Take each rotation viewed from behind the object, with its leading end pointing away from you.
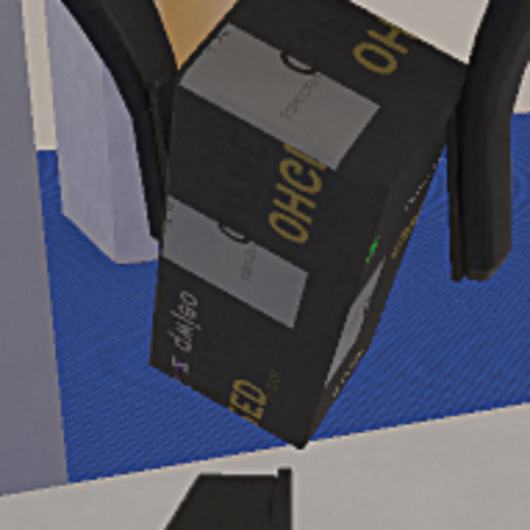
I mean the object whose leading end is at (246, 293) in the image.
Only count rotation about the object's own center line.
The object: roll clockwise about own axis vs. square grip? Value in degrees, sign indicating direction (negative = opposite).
-27
